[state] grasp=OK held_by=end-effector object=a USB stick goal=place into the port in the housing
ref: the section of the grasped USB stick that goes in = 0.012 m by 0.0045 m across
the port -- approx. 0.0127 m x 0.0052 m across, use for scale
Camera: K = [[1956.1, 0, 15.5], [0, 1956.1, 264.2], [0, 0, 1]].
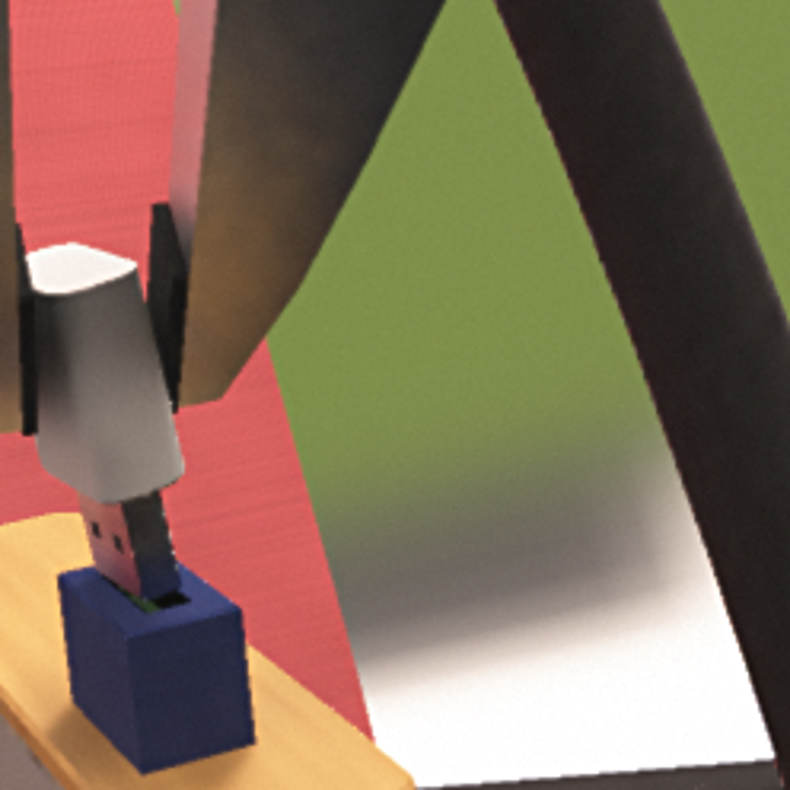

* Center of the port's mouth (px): [145, 588]
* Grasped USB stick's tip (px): [138, 578]
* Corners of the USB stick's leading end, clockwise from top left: [94, 570], [131, 555], [184, 588], [145, 604]
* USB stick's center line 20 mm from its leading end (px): [95, 399]
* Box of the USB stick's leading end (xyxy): [94, 555, 184, 604]
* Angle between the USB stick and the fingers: 40°
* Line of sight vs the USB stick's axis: 66°
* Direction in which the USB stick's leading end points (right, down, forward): [0.23, 0.94, 0.24]
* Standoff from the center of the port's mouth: 0.4 mm
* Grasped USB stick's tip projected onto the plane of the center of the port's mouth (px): [138, 582]

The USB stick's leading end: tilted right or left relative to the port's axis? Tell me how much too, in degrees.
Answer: Right, 6°

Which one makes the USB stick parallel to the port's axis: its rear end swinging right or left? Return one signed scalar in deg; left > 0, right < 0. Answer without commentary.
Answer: -6

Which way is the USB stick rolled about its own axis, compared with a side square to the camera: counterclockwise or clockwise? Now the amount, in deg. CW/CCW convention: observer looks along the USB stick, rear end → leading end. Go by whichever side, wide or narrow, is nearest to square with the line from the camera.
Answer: Counterclockwise, 21°

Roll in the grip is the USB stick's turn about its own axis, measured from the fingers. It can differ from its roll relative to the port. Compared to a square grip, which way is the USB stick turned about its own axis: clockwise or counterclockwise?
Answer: Counterclockwise

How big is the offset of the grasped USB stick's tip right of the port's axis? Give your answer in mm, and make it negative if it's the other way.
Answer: -0.6
